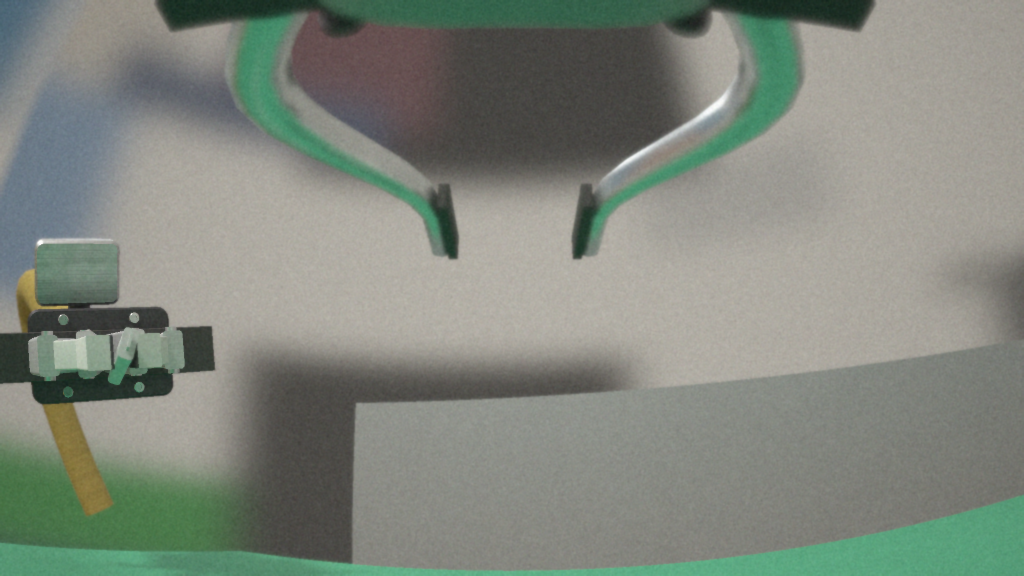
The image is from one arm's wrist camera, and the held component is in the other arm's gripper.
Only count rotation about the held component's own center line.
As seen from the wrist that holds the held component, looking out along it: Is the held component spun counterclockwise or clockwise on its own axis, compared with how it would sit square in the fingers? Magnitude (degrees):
21° counterclockwise

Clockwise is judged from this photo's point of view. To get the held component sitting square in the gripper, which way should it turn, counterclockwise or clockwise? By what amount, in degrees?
21° counterclockwise

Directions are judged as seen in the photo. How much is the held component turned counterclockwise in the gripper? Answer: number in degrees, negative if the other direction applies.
-21
